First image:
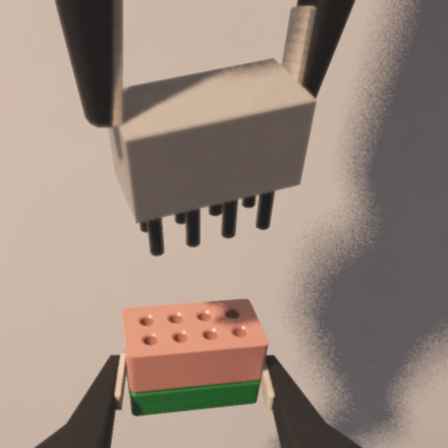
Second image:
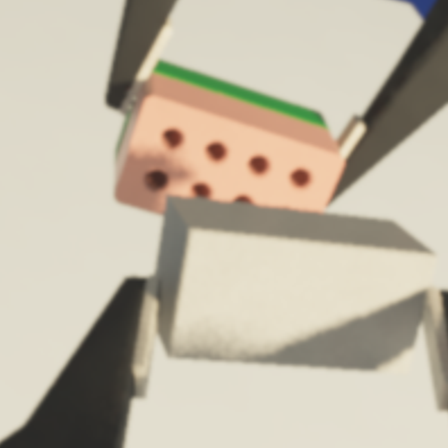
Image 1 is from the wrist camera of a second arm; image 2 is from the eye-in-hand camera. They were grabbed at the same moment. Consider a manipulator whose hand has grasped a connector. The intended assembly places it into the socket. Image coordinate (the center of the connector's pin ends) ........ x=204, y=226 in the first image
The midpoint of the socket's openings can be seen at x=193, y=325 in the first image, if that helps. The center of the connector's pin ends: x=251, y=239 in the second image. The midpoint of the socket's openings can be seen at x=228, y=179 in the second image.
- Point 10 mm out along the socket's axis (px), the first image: x=194, y=295
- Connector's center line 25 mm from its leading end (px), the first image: x=206, y=111
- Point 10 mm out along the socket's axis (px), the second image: x=233, y=203
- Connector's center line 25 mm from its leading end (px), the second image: x=299, y=298
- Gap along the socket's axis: 30.7 mm
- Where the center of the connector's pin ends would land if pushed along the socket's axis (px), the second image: x=233, y=159
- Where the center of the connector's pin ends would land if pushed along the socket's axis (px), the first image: x=197, y=334
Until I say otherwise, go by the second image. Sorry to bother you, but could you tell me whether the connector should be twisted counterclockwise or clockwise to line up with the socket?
Clockwise
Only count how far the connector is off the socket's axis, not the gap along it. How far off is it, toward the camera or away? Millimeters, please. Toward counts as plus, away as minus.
+3.5 mm
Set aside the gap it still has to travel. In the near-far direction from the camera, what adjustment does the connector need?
Move it farther from the camera.
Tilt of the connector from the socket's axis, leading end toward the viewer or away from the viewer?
Away
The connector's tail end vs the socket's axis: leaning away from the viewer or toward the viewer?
Toward
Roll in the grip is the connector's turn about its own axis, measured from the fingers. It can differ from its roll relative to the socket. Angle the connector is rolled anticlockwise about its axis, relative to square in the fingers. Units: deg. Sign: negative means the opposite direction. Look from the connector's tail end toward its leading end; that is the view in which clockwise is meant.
-8
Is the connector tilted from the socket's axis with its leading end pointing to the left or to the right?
Left
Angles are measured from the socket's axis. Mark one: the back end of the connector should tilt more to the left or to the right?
left
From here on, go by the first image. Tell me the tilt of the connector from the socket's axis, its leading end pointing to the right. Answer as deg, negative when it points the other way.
3
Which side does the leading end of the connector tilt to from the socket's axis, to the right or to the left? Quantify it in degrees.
Right, 3°
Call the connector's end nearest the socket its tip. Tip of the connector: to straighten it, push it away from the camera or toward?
Toward
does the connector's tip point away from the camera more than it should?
yes
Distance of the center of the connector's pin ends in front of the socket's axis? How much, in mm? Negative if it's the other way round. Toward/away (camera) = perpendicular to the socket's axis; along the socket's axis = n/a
3.6
